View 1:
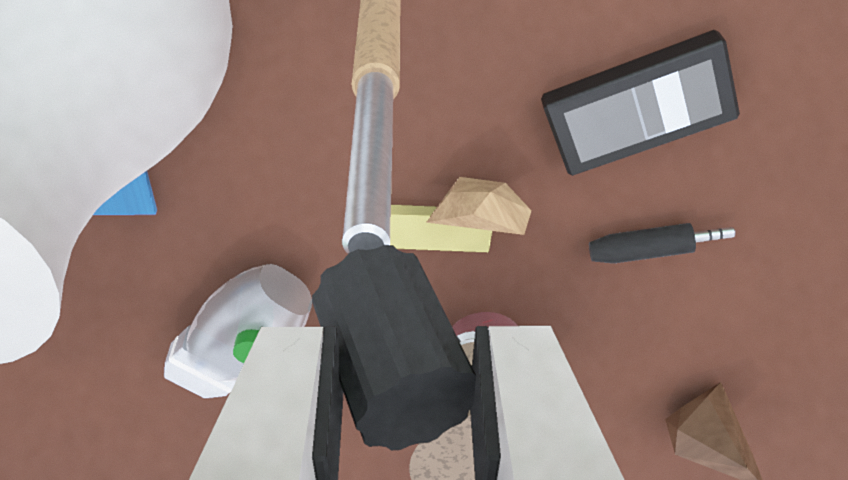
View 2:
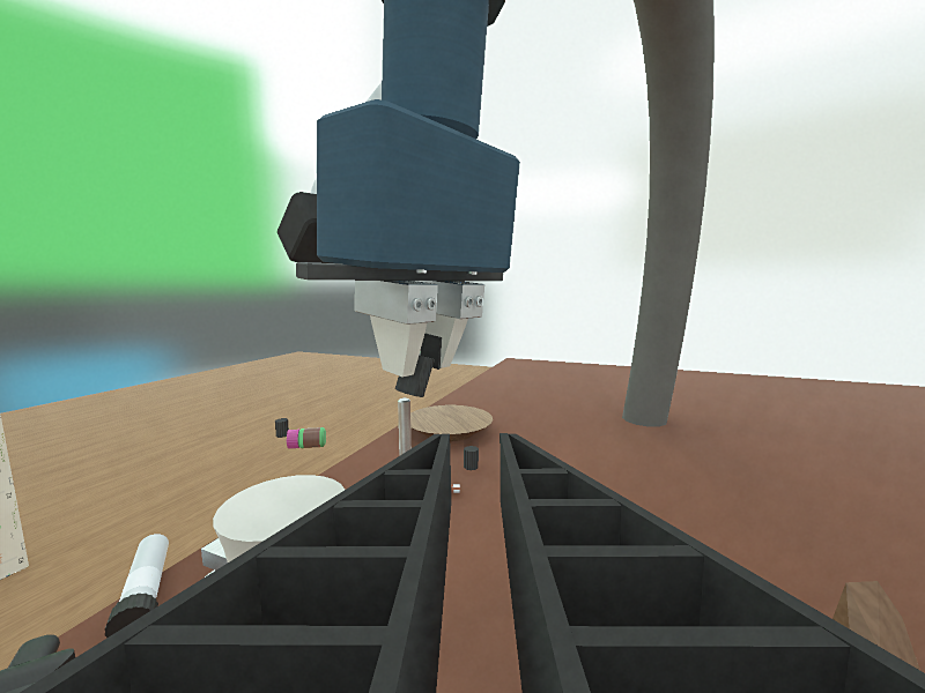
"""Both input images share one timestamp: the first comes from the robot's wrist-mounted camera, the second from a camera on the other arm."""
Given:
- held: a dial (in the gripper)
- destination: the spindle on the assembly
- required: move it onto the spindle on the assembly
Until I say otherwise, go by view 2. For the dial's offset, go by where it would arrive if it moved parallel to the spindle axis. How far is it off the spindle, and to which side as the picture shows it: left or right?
2.7 mm to the right
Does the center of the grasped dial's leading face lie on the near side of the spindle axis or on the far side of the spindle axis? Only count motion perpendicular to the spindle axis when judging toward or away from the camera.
near side
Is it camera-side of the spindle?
Yes.
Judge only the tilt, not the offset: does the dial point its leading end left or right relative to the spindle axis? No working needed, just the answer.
left
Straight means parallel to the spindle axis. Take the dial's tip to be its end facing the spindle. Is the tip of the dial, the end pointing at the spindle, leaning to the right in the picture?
No
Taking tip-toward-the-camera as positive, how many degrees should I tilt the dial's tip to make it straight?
-9 degrees
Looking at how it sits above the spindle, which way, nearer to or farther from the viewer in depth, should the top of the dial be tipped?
Toward the viewer
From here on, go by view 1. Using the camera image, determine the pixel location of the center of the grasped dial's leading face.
x=368, y=287
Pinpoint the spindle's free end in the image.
x=366, y=246
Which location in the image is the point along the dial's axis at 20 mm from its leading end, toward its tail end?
x=419, y=410
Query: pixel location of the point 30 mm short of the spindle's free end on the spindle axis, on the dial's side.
x=355, y=431
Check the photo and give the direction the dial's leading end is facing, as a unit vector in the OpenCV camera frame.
[-0.33, -0.66, 0.67]
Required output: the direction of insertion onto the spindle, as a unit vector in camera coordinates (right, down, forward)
[-0.01, -0.63, 0.77]
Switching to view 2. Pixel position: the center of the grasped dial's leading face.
x=409, y=393
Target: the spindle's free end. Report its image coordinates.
x=404, y=399
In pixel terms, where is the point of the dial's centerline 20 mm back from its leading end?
x=420, y=355
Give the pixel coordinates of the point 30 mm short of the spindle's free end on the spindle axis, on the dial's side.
x=402, y=342
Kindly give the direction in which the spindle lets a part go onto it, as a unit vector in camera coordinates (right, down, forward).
[0.00, 0.99, 0.15]
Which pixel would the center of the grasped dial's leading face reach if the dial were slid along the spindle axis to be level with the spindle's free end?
x=409, y=400
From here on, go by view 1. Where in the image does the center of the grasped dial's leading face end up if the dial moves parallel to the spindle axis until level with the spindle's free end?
x=369, y=268
